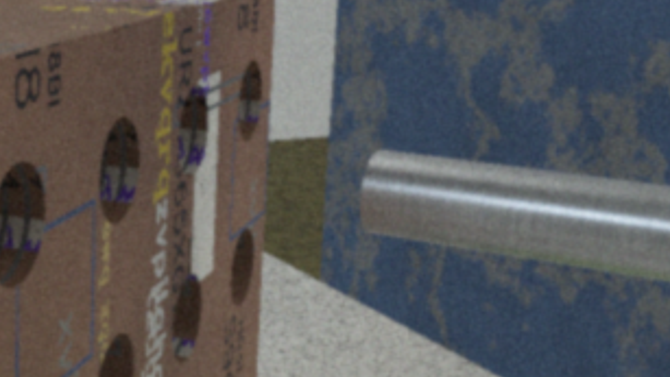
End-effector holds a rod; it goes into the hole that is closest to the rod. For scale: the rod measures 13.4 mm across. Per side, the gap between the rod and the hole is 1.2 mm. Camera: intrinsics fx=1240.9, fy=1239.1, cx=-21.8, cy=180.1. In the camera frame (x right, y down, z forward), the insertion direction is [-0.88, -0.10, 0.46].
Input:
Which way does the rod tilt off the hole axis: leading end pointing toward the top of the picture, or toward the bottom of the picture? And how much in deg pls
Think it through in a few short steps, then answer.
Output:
Leading end at [374, 191]
30 mm back along its center line: [577, 220]
If it were straight, that would be at [580, 212]
The difference has a component of 7.3 px toward the bottom of the picture
At about 6.74 px/mm, that's 7.3 / 6.74 = 1.1 mm
Its rear end leans asin(1.1 / 30) = 2° that way, so its leading end points toward the top of the picture
Answer: Up, 2°

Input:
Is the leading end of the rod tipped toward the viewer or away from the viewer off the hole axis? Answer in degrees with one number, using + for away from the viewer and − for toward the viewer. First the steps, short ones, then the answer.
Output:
If it were straight, the rod would be seen about 80° from end-on
It's seen about 73° from end-on
Its rear end leans 80 - 73 = 7° toward the viewer, so its leading end points away from the viewer
Answer: 7

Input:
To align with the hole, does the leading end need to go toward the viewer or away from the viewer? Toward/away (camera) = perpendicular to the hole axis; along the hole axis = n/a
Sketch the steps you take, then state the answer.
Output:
Leading end at [374, 191], hole at [194, 131]
Gap along the axis ≈ 30.0 mm
Pushed straight in, it lands at [194, 172]
Its miss has a component of 5.2 px away from the viewer
Scale that way ≈ 1.81 px/mm
Offset = 5.2 / 1.81 = 2.9 mm
Answer: Toward

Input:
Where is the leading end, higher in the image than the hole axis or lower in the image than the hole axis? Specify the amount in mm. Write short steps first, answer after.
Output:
Leading end at [374, 191], hole at [194, 131]
Gap along the axis ≈ 30.0 mm
Pushed straight in, it lands at [194, 172]
Its miss has a component of 40.9 px toward the bottom of the picture
Scale that way ≈ 5.86 px/mm
Offset = 40.9 / 5.86 = 7.0 mm
Answer: Lower, 7.0 mm
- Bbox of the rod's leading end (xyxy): [360, 149, 388, 232]
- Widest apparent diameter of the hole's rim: 93 px
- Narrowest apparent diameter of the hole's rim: 29 px
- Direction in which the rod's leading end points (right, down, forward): [-0.81, -0.14, 0.57]
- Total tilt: 8°
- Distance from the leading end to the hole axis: 7.6 mm
